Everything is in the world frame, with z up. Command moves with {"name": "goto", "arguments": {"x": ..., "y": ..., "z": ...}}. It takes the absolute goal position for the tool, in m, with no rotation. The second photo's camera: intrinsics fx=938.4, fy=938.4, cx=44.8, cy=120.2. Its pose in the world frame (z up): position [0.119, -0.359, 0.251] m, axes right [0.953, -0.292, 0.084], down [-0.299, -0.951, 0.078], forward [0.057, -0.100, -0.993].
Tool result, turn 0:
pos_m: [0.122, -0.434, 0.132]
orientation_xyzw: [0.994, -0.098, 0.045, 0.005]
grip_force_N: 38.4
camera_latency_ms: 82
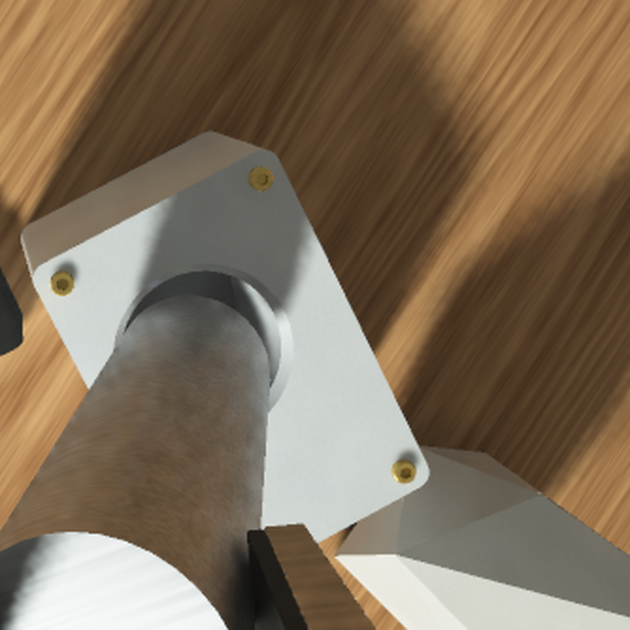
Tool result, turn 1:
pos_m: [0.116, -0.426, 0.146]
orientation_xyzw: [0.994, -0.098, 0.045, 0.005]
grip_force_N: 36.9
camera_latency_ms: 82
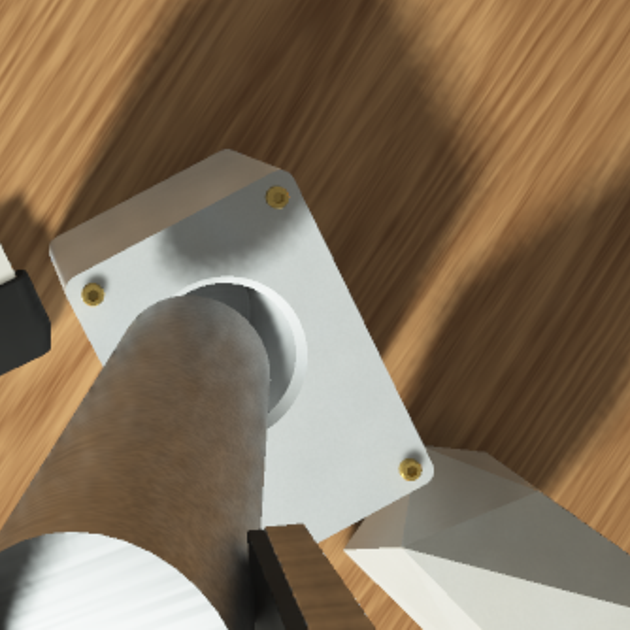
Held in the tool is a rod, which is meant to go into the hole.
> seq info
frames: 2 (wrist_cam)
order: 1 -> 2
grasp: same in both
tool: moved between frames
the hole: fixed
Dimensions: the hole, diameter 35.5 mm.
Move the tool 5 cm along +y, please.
{"name": "goto", "arguments": {"x": 0.116, "y": -0.376, "z": 0.146}}
